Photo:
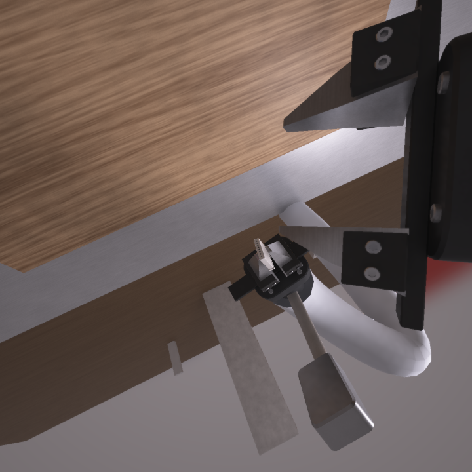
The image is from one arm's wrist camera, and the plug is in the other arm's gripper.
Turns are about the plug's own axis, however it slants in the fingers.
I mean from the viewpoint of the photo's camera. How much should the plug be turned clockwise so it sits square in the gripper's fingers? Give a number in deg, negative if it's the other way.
-15
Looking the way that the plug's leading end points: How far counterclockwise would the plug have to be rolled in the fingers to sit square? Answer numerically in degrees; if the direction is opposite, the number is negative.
-15
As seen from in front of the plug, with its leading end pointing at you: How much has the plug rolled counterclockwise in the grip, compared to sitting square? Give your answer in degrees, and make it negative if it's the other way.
-15
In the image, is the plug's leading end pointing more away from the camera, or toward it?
toward
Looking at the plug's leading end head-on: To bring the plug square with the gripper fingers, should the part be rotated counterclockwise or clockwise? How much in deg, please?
counterclockwise, 15°
